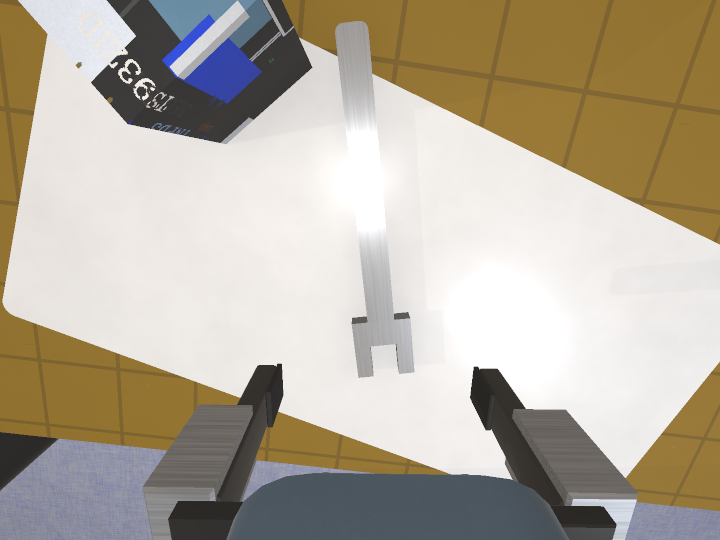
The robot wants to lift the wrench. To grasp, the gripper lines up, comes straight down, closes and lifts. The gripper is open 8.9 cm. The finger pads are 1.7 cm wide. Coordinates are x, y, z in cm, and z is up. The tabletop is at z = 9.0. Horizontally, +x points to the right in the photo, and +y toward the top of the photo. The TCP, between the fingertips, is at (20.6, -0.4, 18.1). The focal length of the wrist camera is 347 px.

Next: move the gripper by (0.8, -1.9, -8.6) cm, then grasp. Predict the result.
It swings in the fingers, since they grip too far from its center of mass.

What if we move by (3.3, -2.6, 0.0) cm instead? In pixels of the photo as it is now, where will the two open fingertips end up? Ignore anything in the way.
(352, 424) and (533, 427)

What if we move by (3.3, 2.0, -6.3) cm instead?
(354, 293) and (495, 295)

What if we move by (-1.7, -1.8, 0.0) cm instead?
(251, 412) and (434, 414)

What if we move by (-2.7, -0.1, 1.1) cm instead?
(216, 395) and (418, 398)

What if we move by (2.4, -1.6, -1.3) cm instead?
(336, 392) and (506, 394)

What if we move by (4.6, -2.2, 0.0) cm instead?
(379, 418) and (561, 420)
